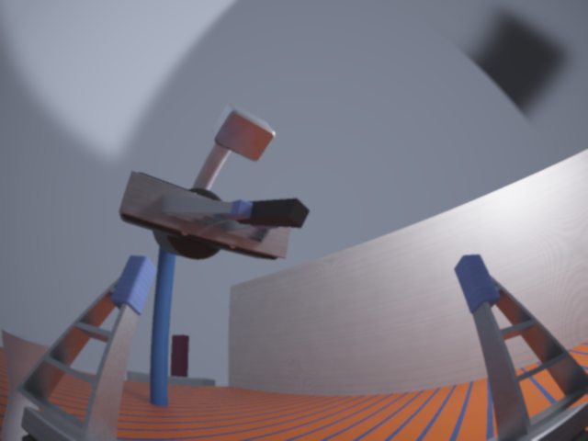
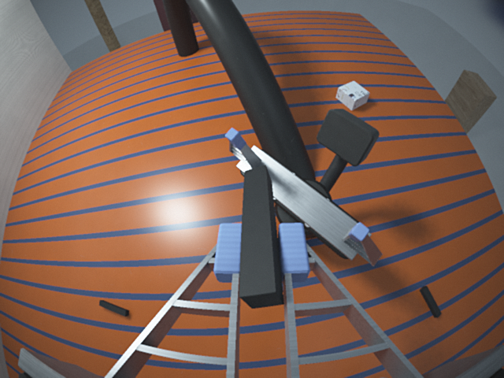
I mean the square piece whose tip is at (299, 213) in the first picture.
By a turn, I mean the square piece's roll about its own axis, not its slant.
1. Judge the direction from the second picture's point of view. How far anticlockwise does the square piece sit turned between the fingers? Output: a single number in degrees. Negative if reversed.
+17
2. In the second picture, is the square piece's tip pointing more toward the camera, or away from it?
away
